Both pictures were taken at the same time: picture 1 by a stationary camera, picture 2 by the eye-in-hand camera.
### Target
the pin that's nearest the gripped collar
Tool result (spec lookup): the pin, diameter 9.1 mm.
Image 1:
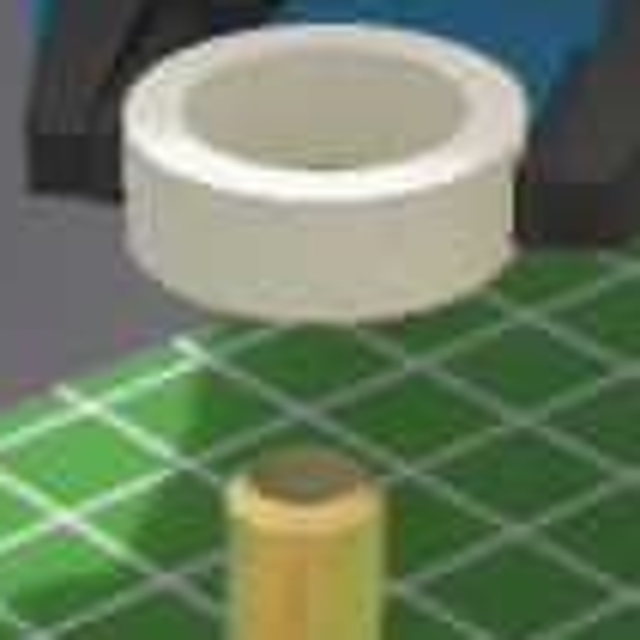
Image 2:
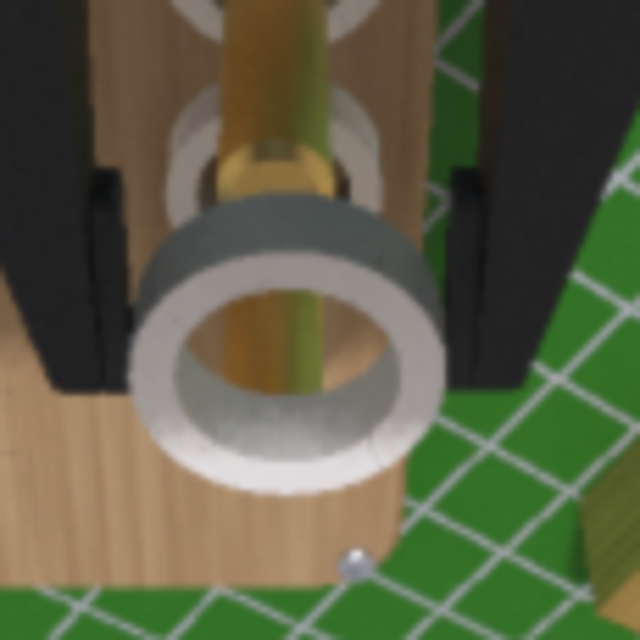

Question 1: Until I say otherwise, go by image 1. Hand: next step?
It's lined up and straight, so push it straight on.

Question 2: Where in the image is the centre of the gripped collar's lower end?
[323, 231]

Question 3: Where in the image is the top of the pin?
[304, 474]

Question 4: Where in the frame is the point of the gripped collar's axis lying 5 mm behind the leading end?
[324, 148]

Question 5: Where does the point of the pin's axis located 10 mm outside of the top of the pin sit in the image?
[305, 317]

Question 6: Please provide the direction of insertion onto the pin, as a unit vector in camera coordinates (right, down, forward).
[0.05, 0.83, 0.56]

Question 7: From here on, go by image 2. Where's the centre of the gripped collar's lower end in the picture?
[287, 313]

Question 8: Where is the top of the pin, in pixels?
[274, 196]

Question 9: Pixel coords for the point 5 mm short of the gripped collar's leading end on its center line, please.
[287, 357]

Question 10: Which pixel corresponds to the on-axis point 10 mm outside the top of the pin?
[274, 273]

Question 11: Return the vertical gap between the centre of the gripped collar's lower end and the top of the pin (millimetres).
15 mm

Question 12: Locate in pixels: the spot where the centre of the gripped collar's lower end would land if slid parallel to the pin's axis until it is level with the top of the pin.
[286, 192]

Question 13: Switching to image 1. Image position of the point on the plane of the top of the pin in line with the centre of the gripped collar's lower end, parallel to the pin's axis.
[321, 473]
